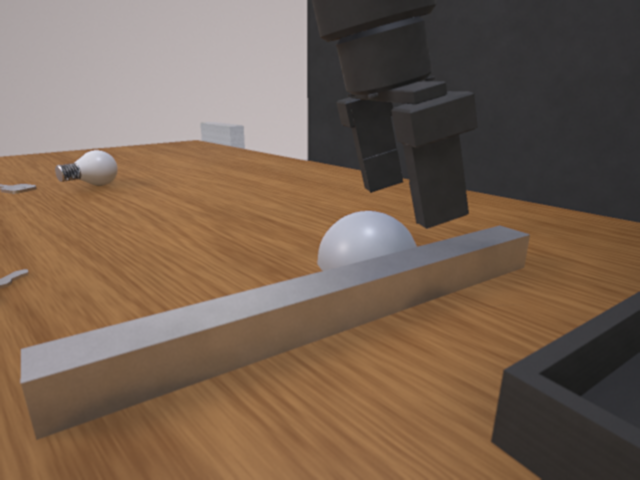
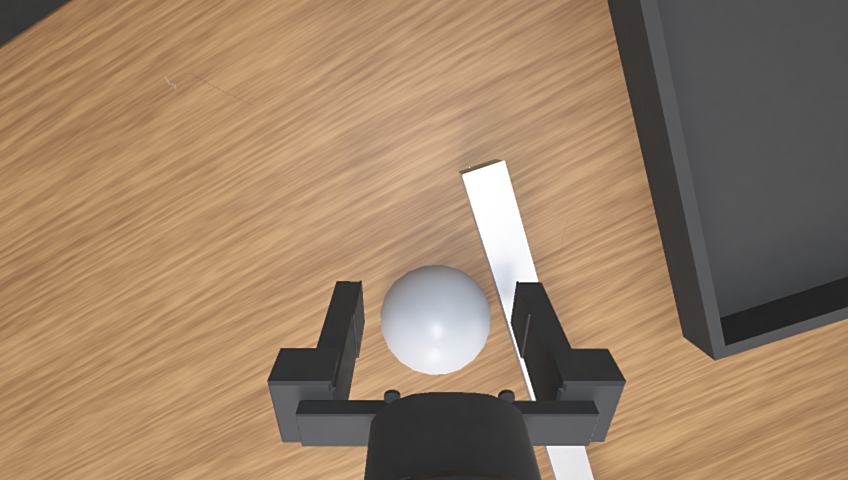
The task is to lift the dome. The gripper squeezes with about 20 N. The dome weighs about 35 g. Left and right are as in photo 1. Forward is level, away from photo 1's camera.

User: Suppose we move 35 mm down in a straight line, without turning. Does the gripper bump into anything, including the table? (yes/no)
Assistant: yes
